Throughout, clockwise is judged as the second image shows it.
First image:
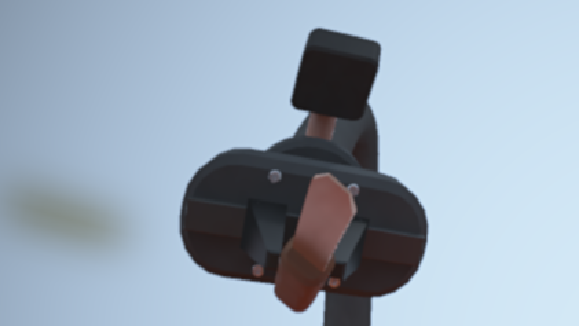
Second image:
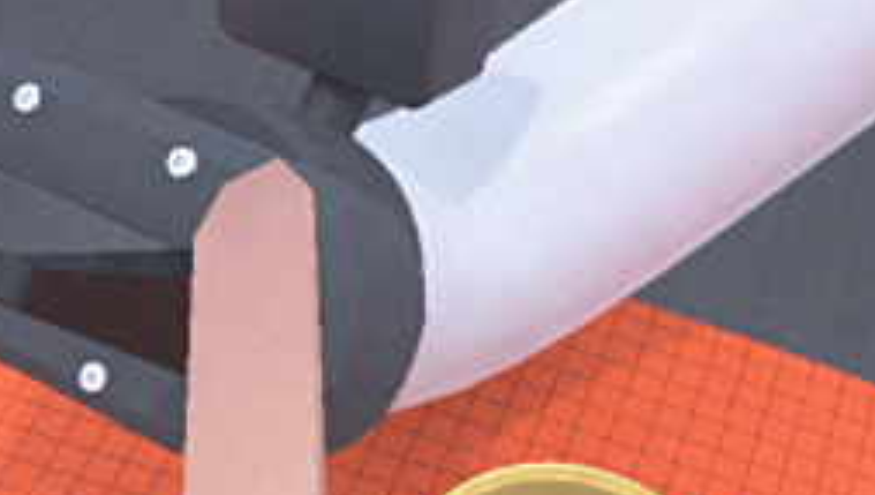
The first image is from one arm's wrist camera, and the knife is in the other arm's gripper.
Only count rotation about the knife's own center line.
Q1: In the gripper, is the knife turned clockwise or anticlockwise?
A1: anticlockwise
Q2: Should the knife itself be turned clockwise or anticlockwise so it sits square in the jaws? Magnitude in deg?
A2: clockwise, 31°
